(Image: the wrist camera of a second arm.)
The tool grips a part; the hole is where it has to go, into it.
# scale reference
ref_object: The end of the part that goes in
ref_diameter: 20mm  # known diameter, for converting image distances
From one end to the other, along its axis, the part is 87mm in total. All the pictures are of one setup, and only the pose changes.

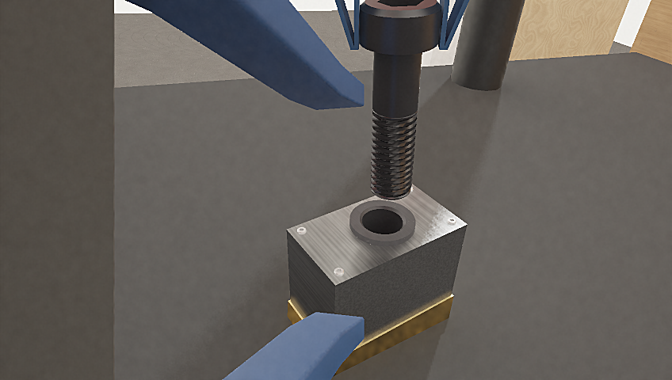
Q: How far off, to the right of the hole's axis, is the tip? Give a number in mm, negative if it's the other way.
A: 2.5
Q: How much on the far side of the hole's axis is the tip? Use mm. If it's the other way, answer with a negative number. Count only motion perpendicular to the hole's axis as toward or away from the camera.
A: 1.5
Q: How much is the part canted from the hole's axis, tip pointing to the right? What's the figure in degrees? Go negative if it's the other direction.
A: 2
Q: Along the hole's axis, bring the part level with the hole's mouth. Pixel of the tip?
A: [387, 218]
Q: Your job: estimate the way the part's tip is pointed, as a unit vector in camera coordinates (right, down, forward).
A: [0.03, 0.82, 0.58]

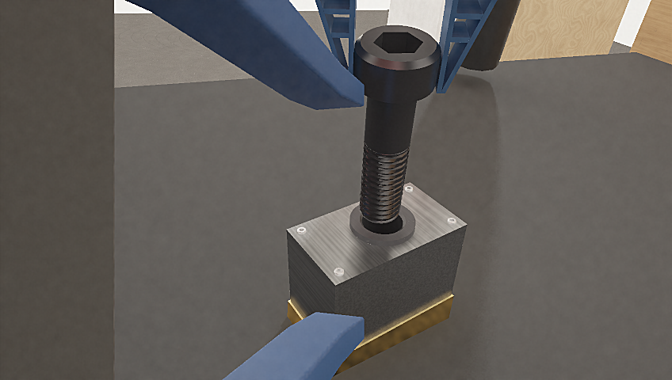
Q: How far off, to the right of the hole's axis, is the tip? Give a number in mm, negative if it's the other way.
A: -2.0
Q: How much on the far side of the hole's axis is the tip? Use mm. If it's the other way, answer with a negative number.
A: -4.4
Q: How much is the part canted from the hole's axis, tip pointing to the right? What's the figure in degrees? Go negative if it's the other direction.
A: -1
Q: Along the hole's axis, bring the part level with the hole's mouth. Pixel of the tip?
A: [378, 224]
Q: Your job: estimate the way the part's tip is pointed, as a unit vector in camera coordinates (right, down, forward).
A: [-0.01, 0.71, 0.70]

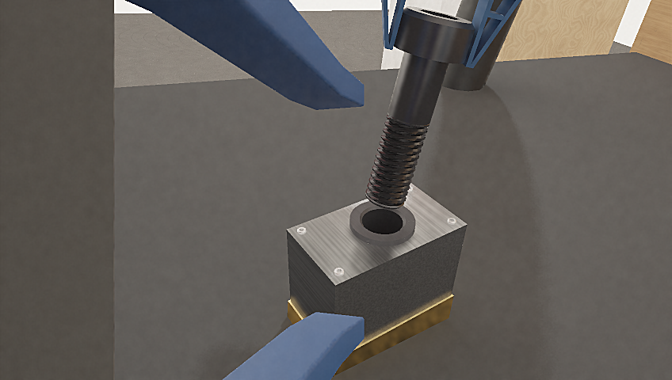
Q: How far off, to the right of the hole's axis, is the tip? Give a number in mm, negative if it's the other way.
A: 0.0
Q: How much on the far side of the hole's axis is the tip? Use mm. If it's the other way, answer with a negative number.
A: -0.3
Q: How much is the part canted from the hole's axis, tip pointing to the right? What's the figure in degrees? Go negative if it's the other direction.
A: -10
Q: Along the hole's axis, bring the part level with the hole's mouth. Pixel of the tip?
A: [382, 219]
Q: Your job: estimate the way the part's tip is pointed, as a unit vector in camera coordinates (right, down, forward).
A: [-0.21, 0.87, 0.45]

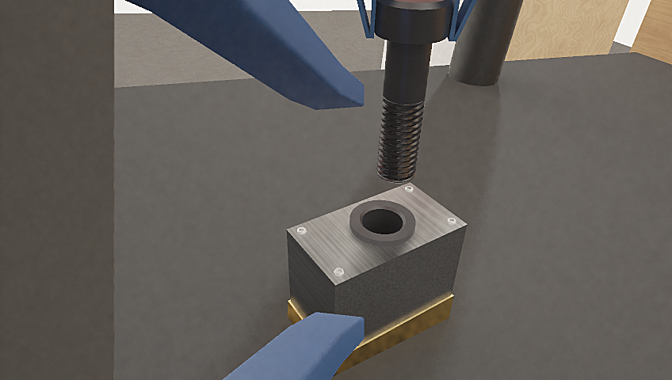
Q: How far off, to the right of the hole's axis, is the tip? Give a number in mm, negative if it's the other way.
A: 4.2
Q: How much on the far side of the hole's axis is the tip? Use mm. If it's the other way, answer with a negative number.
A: 18.0
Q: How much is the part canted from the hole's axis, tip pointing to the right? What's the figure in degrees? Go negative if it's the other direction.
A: 0
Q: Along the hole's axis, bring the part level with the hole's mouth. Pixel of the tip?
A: [392, 199]
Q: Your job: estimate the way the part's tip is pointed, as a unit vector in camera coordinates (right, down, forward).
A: [-0.01, 0.82, 0.58]

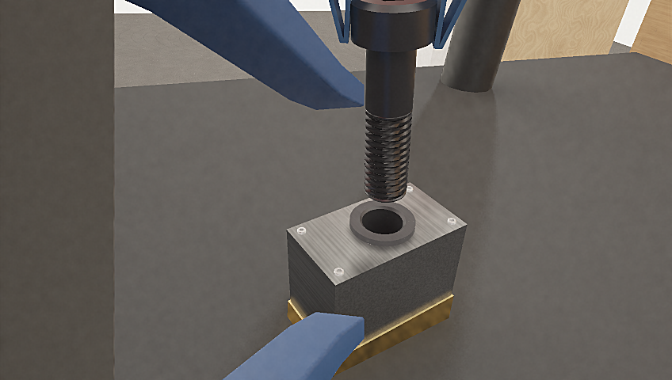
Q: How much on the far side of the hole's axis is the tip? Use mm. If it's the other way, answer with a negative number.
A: -6.5
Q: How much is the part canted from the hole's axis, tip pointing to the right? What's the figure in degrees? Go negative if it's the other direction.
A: 2
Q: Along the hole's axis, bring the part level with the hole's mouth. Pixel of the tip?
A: [381, 227]
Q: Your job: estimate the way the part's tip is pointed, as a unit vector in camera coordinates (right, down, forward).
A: [0.03, 0.81, 0.59]

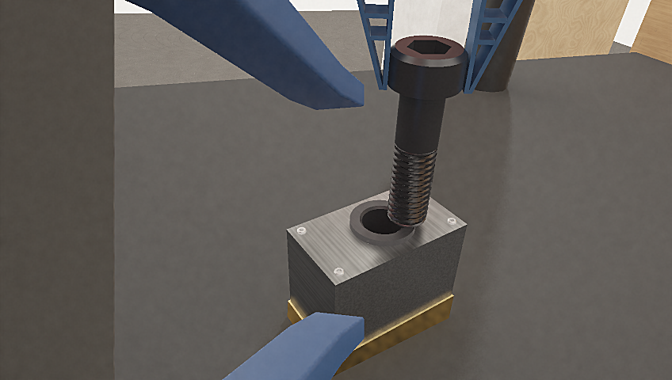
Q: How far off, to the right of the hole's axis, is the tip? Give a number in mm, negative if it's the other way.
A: 11.6
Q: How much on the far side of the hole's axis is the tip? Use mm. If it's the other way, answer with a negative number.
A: 4.1
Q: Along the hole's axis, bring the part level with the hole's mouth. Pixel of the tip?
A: [406, 217]
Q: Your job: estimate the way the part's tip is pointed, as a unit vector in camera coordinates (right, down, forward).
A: [-0.01, 0.80, 0.60]

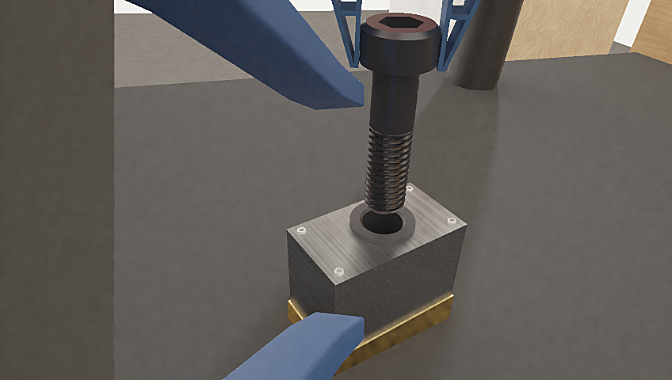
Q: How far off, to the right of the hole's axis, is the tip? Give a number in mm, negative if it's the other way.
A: 0.0
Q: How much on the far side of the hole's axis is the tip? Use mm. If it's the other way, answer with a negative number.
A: 0.0
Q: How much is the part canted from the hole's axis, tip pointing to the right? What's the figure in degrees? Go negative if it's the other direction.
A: 0
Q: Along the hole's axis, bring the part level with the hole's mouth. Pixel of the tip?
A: [382, 219]
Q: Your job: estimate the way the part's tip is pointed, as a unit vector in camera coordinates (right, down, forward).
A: [-0.01, 0.82, 0.58]

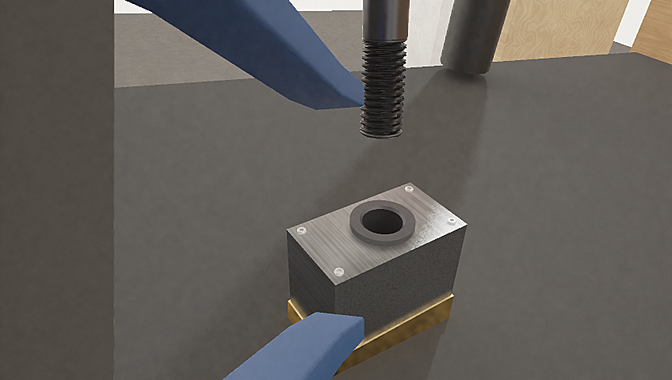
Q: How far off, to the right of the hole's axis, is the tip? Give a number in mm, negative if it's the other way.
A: -4.3
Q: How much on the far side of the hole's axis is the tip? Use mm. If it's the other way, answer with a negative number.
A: 8.8
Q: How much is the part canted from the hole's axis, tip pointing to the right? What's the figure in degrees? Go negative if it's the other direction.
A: 2
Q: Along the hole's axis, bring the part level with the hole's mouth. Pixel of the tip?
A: [375, 208]
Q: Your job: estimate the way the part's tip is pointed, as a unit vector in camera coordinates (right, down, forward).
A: [0.00, 0.91, 0.42]
